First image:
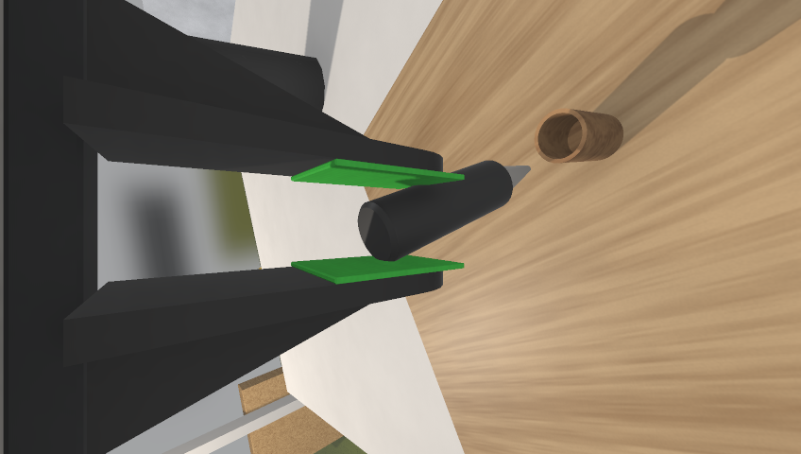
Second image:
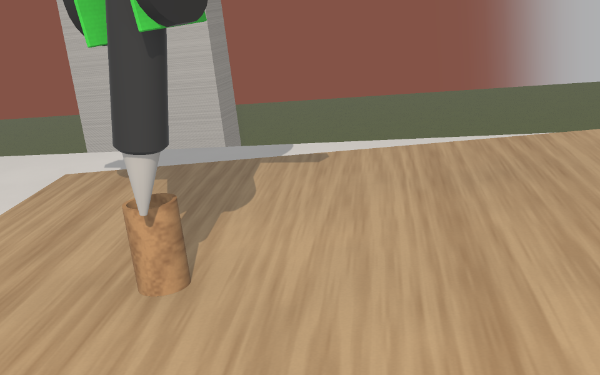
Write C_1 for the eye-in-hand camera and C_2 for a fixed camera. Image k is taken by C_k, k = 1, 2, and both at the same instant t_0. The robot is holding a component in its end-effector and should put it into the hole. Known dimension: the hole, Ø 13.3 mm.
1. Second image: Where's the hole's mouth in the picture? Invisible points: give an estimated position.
[149, 201]
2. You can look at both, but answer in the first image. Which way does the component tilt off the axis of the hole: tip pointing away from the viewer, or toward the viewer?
away
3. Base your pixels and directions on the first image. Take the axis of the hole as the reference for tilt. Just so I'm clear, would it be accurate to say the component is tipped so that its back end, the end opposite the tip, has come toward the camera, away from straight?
Yes
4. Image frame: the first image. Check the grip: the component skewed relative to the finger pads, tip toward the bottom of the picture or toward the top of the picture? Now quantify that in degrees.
19° up
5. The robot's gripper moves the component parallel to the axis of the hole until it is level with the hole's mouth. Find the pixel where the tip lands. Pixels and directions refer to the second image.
[143, 215]
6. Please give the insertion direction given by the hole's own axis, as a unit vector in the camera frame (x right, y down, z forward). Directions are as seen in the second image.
[0.11, 0.95, 0.27]
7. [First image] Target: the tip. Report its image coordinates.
[527, 168]
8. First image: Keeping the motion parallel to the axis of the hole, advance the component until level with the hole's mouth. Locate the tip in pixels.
[528, 168]
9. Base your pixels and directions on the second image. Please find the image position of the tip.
[143, 214]
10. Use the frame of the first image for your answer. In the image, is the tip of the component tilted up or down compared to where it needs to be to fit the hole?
up
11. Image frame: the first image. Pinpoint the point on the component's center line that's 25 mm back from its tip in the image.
[480, 189]
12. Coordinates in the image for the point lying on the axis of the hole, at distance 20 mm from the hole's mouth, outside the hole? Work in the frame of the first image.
[519, 134]
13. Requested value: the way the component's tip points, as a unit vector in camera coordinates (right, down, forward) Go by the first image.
[0.76, -0.33, 0.56]
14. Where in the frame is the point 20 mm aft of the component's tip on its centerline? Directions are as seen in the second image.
[141, 144]
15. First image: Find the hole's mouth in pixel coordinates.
[558, 136]
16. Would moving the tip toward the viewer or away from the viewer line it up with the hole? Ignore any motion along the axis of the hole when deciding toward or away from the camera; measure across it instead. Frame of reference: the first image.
toward
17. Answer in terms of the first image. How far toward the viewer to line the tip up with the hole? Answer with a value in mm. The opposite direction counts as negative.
9
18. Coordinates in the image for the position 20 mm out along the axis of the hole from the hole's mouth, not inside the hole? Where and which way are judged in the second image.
[137, 134]
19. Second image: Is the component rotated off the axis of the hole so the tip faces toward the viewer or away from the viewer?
away
